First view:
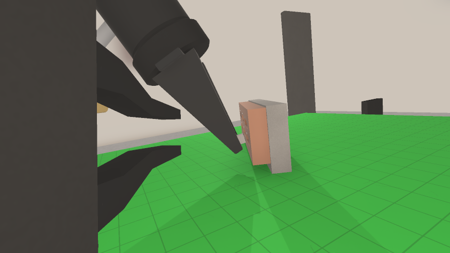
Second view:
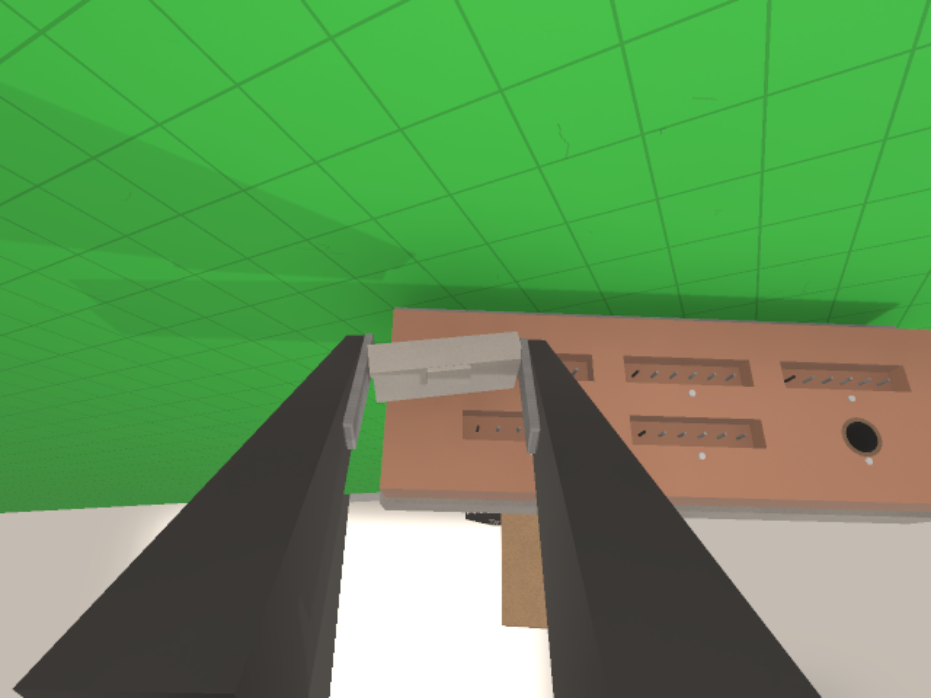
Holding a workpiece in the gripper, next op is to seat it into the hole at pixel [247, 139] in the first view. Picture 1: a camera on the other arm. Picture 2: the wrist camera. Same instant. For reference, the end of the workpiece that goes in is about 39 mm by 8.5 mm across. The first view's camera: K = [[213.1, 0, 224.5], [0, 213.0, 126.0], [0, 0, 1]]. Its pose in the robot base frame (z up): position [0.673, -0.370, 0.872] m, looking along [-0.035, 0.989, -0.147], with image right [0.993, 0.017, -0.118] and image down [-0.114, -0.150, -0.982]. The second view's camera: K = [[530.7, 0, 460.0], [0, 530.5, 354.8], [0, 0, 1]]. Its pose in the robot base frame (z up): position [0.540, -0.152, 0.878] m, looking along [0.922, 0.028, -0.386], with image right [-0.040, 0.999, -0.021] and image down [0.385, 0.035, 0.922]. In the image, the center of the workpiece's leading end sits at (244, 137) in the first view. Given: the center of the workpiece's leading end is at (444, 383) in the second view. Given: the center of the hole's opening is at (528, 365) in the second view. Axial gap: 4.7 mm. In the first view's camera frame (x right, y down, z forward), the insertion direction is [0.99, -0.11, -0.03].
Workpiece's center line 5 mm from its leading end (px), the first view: (239, 138)
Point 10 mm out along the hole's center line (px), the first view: (238, 140)
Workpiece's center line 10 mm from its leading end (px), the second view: (445, 363)
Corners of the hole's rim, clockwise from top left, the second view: (464, 350), (592, 354), (594, 381), (463, 376)
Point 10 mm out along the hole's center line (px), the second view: (534, 352)
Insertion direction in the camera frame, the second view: [-0.04, 0.38, 0.92]
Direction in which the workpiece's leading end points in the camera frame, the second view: [-0.06, 0.58, 0.81]
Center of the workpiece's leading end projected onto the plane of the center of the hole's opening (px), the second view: (444, 388)
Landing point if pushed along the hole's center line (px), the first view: (248, 136)
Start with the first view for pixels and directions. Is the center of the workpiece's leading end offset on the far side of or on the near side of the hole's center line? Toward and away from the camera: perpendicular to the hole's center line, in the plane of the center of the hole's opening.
Near side
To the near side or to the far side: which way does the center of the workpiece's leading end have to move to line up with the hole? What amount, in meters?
0.026 m to the far side
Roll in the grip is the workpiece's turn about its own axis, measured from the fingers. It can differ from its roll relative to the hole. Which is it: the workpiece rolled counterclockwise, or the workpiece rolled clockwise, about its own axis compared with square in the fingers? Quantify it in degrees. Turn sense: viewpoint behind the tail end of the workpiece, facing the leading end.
10.0° counterclockwise
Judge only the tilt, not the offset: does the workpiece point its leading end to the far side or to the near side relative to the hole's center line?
Near side
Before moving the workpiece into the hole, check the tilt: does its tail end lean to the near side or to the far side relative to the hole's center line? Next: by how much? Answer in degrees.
3.7° to the far side
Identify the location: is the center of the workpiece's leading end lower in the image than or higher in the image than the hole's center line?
Higher
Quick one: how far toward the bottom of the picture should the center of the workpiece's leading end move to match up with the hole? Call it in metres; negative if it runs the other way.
0.003
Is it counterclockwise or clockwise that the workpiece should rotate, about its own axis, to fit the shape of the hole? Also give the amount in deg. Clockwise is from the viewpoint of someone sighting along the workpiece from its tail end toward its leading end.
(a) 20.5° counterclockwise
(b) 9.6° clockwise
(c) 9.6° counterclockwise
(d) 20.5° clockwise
b
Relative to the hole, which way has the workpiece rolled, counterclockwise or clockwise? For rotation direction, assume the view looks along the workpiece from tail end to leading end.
Counterclockwise
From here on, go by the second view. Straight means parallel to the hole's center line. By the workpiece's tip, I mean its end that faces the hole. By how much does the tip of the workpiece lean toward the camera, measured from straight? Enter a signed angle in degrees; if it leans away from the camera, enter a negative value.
12.6°
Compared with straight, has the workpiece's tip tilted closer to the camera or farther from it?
Closer to the camera.
